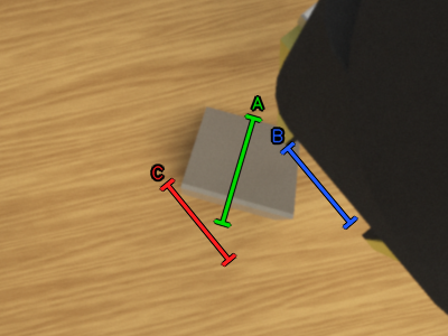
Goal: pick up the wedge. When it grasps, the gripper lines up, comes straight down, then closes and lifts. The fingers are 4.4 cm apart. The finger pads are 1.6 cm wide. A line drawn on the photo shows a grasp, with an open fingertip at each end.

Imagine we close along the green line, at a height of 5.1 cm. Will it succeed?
No
